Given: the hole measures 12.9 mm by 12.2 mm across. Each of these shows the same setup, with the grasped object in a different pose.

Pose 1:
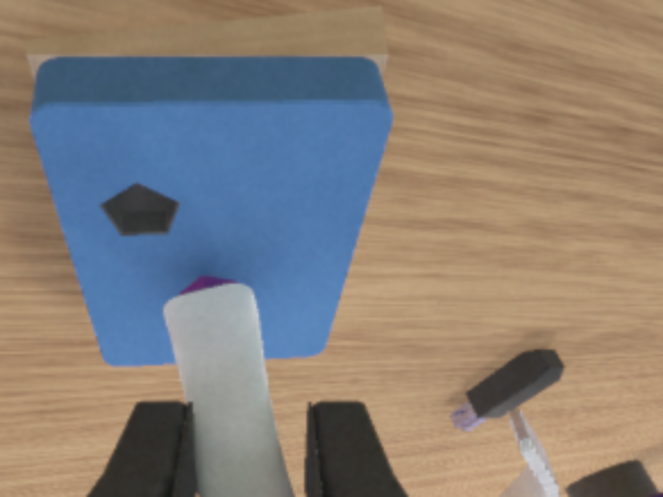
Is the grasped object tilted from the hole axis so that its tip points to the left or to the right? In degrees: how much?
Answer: 5.8 deg left
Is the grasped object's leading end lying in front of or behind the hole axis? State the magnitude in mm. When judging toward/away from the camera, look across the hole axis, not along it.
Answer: 19.6 mm behind
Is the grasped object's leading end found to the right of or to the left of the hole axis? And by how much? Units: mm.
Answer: 11.9 mm right
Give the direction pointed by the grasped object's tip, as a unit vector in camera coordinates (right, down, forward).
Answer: [-0.20, -0.84, 0.50]

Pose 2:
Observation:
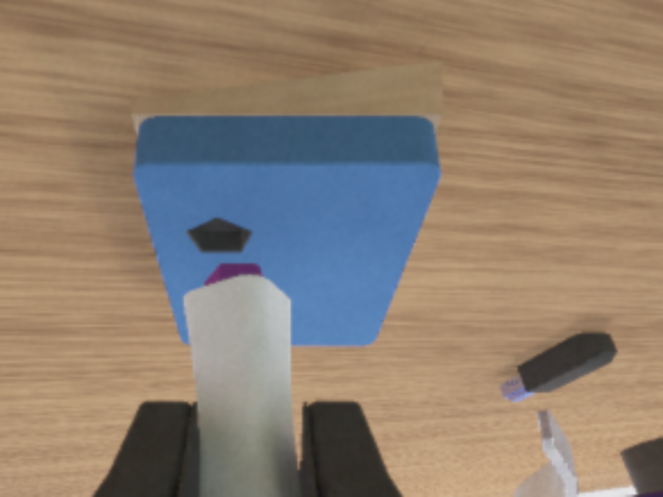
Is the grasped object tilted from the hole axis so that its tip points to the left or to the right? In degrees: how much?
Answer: 4.6 deg left
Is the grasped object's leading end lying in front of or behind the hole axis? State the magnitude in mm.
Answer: 2.7 mm in front
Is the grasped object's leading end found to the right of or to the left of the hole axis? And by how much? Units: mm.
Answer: 3.5 mm right
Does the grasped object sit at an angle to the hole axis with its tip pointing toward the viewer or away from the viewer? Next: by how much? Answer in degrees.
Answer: 1.9 deg toward
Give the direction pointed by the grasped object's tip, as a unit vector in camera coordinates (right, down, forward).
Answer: [-0.08, -0.92, 0.38]

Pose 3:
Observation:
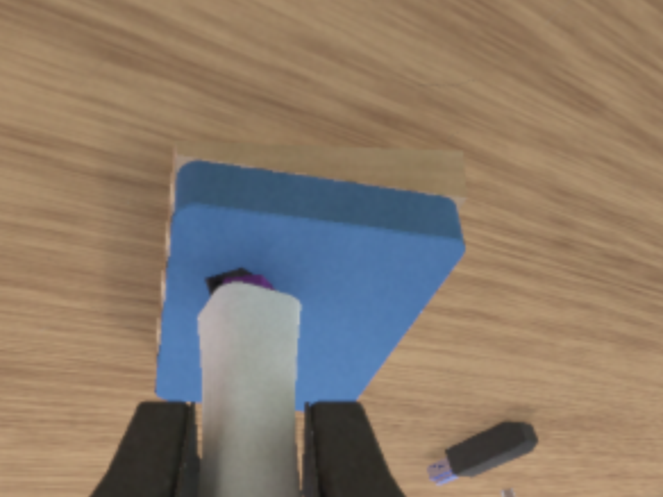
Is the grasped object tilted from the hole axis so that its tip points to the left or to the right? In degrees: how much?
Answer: 0.6 deg left
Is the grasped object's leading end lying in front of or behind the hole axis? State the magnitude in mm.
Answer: 0.8 mm in front
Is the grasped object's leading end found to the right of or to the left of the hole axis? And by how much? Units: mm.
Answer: 2.4 mm right
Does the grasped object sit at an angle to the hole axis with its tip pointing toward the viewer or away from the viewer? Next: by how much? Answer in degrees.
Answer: 0.3 deg toward
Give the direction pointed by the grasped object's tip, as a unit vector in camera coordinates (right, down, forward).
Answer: [-0.01, -0.85, 0.52]
